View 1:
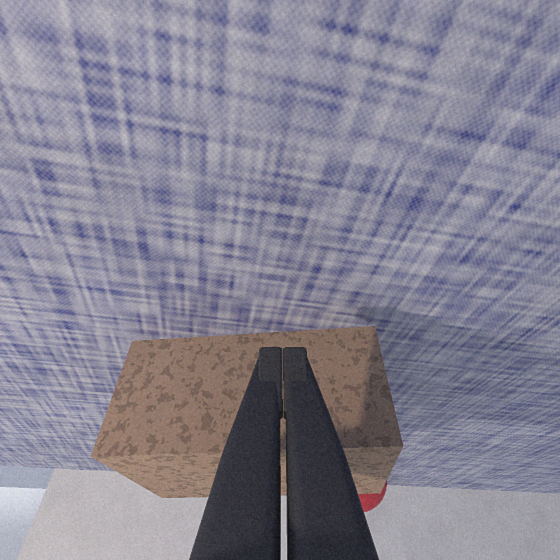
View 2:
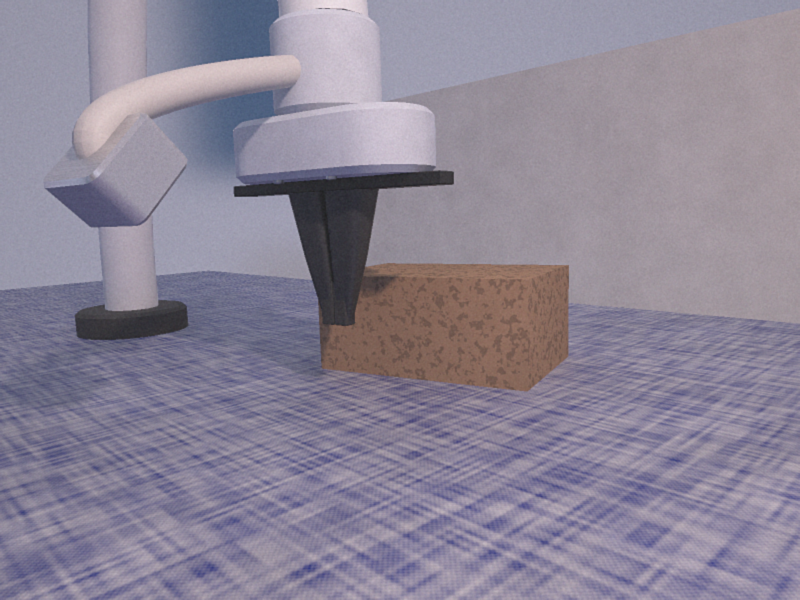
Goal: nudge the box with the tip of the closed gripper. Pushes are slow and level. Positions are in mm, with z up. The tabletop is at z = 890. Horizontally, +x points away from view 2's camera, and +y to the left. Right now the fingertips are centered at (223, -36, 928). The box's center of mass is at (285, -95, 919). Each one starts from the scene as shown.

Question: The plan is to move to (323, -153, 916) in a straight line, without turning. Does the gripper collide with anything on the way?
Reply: Yes

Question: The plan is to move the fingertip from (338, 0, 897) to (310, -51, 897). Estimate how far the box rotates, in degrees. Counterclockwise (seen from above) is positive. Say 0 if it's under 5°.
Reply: 0

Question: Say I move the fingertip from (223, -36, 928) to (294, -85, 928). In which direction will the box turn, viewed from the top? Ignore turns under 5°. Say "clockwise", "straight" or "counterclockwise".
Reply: clockwise

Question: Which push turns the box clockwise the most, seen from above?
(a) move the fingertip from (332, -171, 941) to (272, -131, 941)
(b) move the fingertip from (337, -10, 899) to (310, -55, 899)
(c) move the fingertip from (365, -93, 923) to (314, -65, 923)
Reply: (a)

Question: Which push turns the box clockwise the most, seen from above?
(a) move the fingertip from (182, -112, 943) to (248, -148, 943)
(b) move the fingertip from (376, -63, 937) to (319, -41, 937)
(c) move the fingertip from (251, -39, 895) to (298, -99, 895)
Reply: (c)
